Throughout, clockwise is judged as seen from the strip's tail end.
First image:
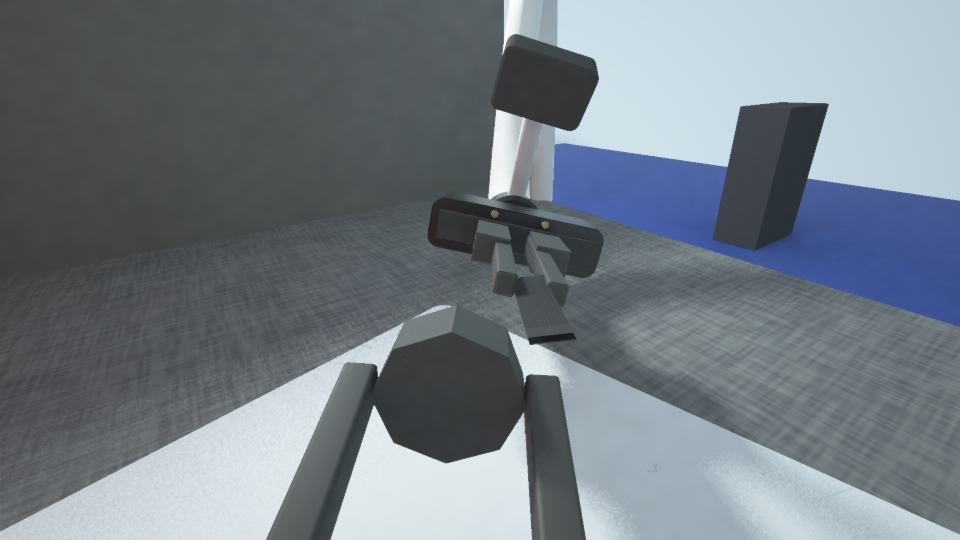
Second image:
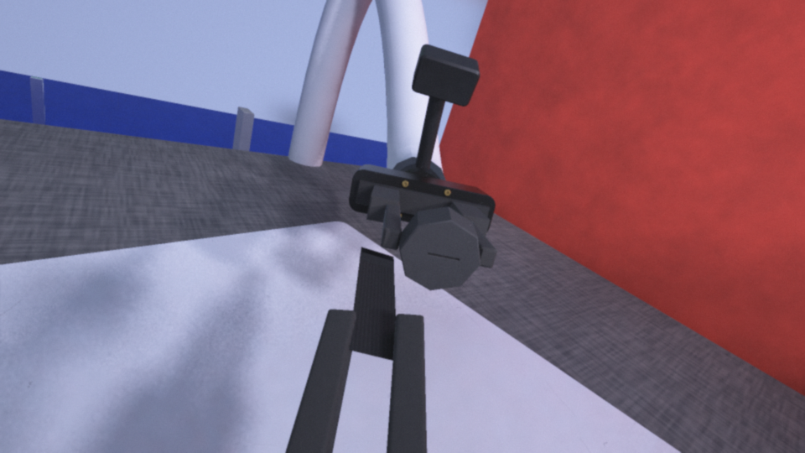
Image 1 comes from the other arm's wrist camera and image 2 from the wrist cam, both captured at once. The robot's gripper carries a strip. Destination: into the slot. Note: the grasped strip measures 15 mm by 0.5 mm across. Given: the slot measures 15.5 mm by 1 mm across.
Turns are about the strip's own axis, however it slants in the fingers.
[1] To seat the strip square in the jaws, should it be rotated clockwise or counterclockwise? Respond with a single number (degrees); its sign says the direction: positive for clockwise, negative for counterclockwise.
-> -18
